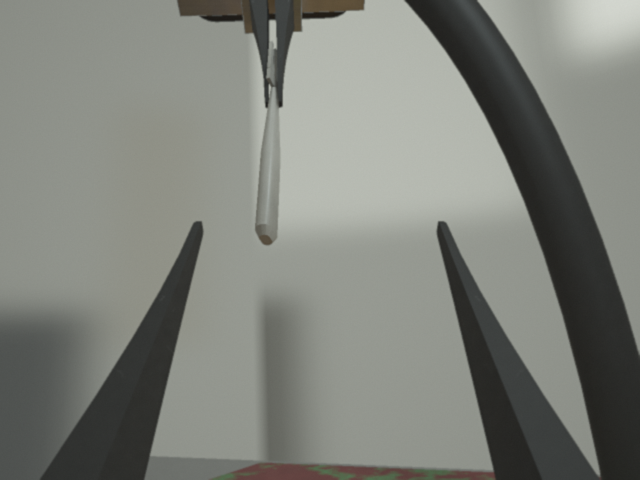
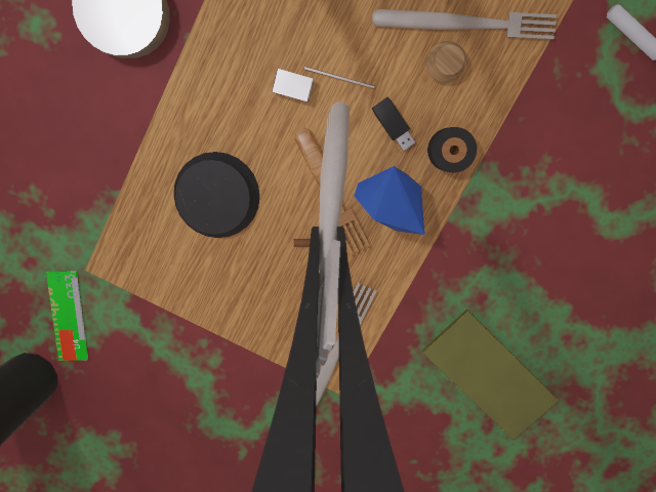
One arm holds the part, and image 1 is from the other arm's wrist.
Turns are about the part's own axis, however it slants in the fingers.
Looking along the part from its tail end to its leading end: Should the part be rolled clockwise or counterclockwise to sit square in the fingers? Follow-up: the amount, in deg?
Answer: 19 degrees counterclockwise

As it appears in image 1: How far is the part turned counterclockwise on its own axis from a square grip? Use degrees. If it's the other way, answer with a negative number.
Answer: 19

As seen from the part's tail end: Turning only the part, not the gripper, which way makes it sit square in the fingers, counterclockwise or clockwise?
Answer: counterclockwise

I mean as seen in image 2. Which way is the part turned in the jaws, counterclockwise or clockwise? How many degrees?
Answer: 19 degrees clockwise
